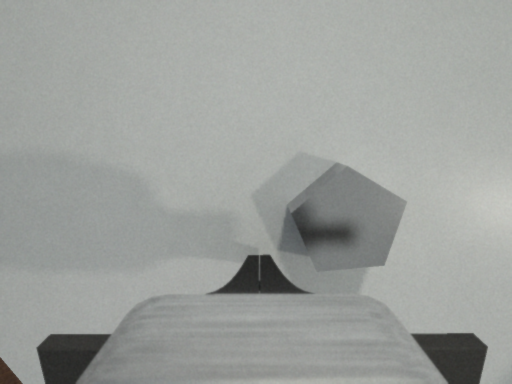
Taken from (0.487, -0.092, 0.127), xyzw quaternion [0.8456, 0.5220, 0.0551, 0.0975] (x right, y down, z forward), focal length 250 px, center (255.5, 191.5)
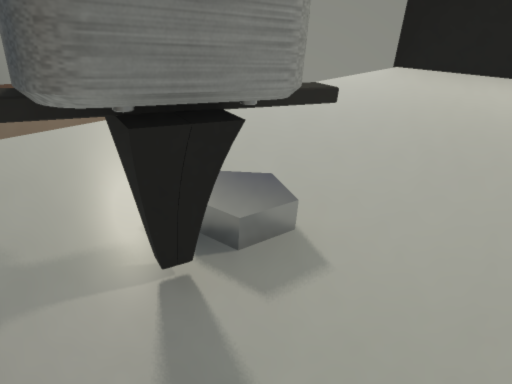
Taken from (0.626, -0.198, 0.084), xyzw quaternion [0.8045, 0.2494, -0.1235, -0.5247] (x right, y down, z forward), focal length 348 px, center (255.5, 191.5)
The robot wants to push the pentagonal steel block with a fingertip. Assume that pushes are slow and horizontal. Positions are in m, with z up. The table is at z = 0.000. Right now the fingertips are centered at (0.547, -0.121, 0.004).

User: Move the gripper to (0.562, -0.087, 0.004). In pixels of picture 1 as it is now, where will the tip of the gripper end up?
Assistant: (329, 259)

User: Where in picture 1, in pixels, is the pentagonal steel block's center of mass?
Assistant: (343, 219)

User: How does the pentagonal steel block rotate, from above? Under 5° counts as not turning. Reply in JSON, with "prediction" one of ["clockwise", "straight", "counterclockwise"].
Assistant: {"prediction": "counterclockwise"}
